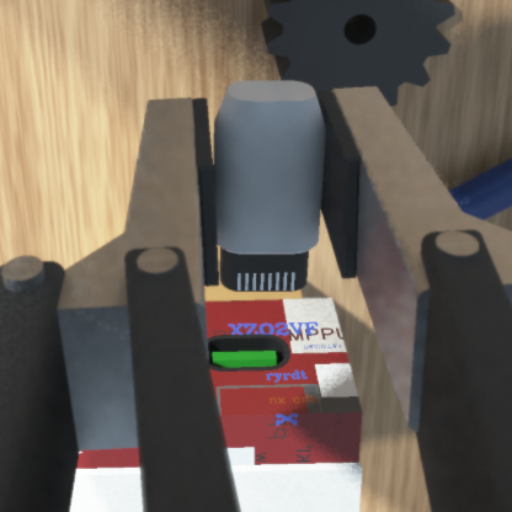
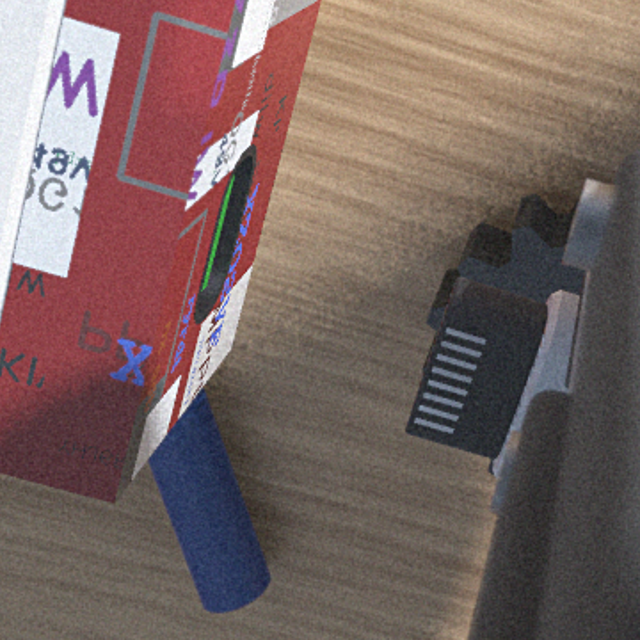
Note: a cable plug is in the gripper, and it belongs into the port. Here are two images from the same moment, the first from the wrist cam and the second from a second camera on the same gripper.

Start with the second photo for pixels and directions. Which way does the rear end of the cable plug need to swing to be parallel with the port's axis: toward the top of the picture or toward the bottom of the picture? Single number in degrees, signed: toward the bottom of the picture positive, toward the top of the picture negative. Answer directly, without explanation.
-1
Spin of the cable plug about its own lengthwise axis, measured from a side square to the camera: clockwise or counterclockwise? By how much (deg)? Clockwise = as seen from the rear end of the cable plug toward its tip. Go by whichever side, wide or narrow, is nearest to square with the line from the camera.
27 deg counterclockwise
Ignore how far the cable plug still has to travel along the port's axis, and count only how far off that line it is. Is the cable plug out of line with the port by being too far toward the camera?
Yes
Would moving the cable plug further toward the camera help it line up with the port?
No
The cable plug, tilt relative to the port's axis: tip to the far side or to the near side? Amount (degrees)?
2 deg to the near side
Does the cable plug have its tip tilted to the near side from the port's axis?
yes
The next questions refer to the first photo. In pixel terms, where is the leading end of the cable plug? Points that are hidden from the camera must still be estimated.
(263, 279)
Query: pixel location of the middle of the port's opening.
(244, 352)
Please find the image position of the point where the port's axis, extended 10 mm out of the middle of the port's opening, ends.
(244, 310)
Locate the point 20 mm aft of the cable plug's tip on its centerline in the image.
(267, 178)
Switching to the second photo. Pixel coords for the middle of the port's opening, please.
(225, 234)
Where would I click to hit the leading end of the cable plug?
(430, 354)
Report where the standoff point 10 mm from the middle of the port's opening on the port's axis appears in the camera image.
(331, 265)
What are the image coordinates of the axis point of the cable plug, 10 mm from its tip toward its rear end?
(536, 386)
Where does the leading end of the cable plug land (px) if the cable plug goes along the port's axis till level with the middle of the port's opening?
(196, 287)
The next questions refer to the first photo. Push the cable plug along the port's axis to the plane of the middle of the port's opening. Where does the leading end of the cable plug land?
(262, 374)
